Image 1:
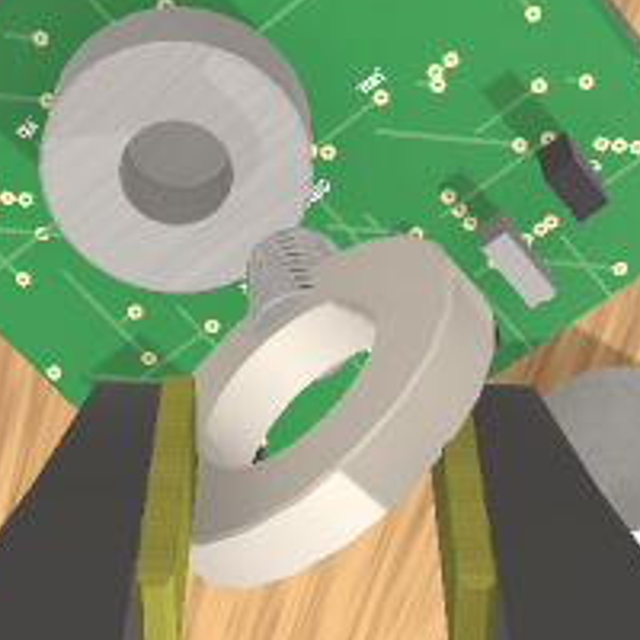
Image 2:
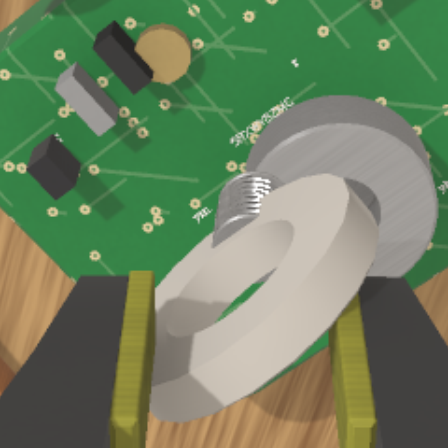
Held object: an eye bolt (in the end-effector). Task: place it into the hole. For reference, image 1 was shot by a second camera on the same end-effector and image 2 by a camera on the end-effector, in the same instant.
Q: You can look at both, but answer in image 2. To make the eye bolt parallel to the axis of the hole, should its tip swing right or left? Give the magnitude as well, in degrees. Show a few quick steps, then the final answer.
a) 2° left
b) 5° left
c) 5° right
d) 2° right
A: Tip at (256,203)
30 mm back along its center line: (238,353)
If it were straight, that would be at (253,357)
The difference has a component of 14.0 px left
At about 11.57 px/mm, that's 14.0 / 11.57 = 1.2 mm
Its tail end leans asin(1.2 / 30) = 2° that way, so its tip points right
Answer: a
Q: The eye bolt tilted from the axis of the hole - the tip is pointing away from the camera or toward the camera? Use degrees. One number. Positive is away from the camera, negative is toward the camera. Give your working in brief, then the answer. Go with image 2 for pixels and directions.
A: If it were straight, the eye bolt would be seen about 26° from end-on
It's seen about 26° from end-on
Its tail end leans 26 - 26 = 0°
Answer: 0
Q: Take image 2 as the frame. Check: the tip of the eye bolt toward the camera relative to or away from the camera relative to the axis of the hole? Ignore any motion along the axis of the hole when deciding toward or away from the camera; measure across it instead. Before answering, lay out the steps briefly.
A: Image 2: tip at (256,203), hole at (340,214)
Image 1: tip at (295,270), hole at (176,173)
Let g be the gap along the axis, d the offset away from image 2's camera, and s the offset to the right in image 2
s ≈ -9.1 mm
In image 2 it looks -2.1 mm out along the axis: 0.45 g + 0.89 d + 0.06 s = -2.1
In image 1 it looks 6.3 mm out along the axis: 0.41 g - 0.9 d + 0.17 s = 6.3
Solving: g = 7.3 mm, d = -5.4 mm
Answer: Toward
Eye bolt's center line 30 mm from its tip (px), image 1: (320,488)
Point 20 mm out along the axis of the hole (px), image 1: (163,289)
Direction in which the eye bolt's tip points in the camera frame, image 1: [-0.06, -0.51, 0.86]
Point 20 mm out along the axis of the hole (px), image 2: (349,306)
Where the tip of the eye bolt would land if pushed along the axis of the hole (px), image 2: (256,173)
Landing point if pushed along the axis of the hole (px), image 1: (294,229)
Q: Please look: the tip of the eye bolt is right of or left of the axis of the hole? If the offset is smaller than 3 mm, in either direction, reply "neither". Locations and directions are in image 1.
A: Right
